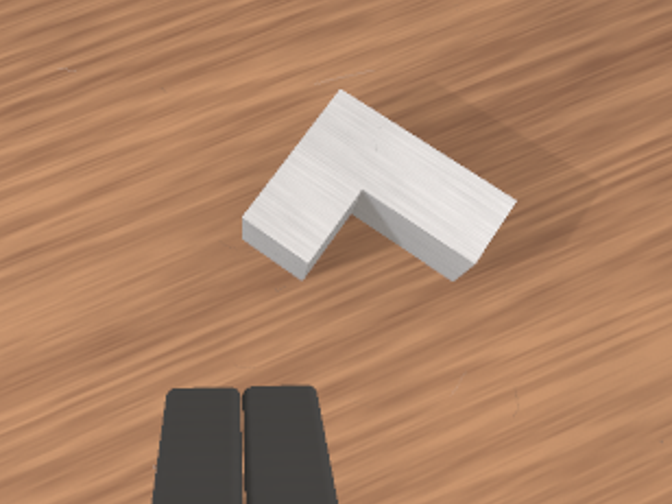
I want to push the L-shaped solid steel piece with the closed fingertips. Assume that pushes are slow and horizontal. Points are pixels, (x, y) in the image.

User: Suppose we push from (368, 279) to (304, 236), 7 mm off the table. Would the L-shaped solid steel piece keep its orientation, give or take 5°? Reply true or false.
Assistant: false
